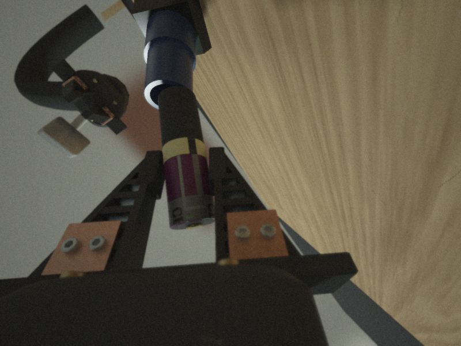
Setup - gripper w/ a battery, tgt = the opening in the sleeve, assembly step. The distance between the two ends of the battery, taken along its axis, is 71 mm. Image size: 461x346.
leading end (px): (177, 99)
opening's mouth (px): (169, 97)
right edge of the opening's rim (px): (187, 100)
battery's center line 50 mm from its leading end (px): (188, 182)
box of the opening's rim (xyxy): [149, 83, 187, 109]
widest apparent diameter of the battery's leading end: 38 px
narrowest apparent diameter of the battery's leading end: 27 px
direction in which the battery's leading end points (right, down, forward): [-0.20, -0.91, 0.35]
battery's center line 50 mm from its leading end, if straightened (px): (175, 184)
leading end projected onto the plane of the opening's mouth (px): (177, 92)

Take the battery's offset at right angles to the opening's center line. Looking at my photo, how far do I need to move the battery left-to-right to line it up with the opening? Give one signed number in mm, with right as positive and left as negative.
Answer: -4.6 mm

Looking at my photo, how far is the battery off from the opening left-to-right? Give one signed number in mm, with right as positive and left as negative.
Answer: +4.6 mm

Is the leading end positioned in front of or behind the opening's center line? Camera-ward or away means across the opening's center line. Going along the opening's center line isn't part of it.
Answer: in front

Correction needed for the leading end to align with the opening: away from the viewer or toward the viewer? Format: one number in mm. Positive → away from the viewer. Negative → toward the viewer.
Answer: 5.5

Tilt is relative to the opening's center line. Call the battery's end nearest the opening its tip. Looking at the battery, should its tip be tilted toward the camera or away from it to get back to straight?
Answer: toward

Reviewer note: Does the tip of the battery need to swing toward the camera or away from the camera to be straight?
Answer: The tip needs to swing 2° toward the camera.

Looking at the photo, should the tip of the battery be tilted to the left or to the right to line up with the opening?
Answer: To the right.

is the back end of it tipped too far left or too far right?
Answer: right
